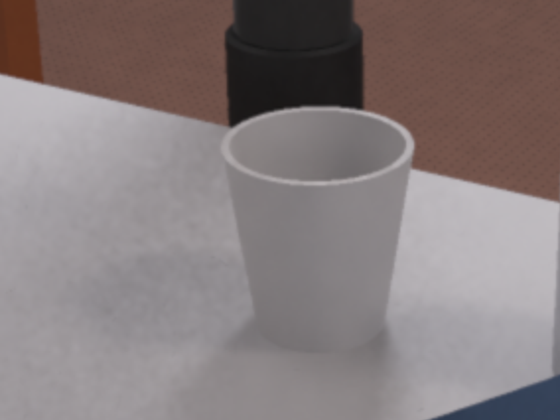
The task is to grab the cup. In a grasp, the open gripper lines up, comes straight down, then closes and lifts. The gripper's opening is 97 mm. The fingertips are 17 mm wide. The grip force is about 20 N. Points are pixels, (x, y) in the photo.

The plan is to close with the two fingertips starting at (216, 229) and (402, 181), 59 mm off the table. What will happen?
It's held firmly, and lifts cleanly.
